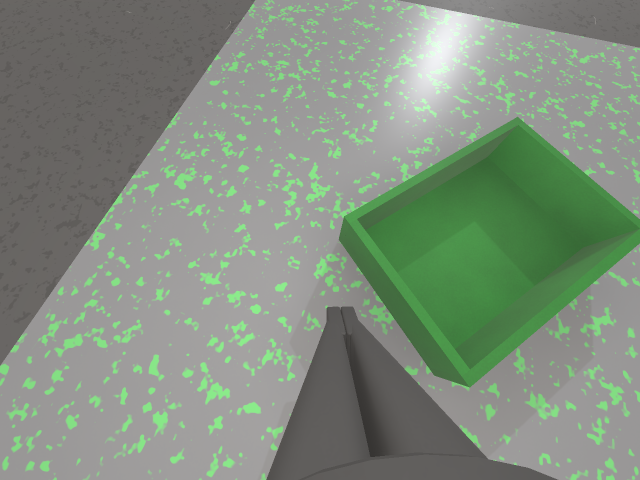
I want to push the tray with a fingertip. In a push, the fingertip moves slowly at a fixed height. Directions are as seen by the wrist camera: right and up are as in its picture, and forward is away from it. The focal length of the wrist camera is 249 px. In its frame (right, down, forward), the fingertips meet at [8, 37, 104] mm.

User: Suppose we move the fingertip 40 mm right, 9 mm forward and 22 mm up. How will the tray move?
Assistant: It slides along with almost no turn.
